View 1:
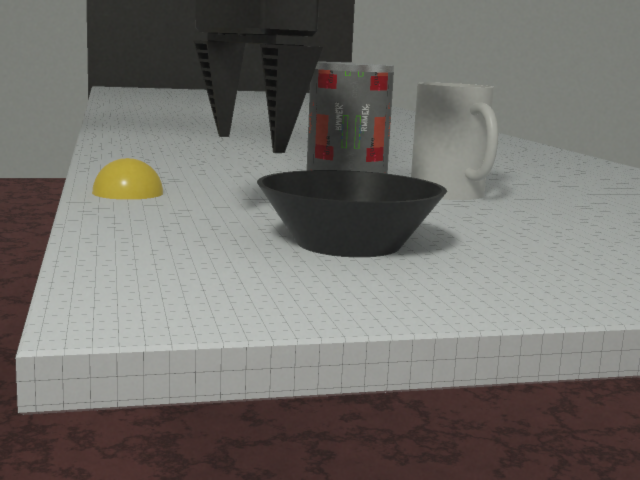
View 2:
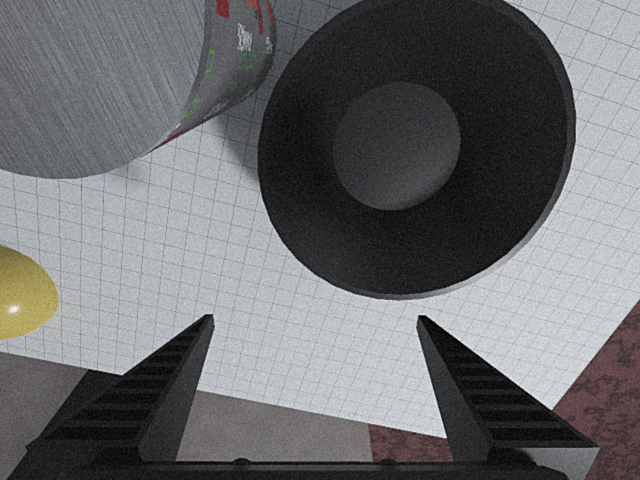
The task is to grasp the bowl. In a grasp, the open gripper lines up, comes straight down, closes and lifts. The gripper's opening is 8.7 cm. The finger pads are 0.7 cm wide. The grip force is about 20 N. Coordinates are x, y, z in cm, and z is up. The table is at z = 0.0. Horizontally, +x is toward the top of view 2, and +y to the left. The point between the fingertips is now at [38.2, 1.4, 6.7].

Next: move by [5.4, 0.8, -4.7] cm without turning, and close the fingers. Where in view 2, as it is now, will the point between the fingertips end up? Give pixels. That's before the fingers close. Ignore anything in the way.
[298, 168]

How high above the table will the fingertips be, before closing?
2.0 cm

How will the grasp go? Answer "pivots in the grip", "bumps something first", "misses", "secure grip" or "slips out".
pivots in the grip

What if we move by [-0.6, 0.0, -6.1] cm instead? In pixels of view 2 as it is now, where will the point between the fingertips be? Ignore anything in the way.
[316, 263]

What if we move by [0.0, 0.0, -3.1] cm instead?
[316, 281]

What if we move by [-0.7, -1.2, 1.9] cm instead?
[345, 366]
